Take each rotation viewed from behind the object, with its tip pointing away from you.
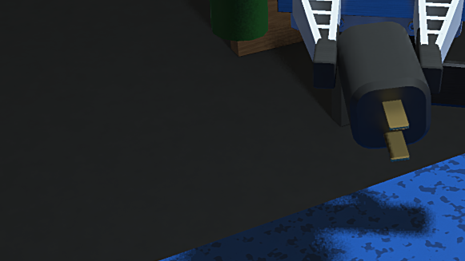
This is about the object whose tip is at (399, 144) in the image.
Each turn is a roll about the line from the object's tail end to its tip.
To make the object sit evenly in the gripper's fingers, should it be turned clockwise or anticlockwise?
anticlockwise
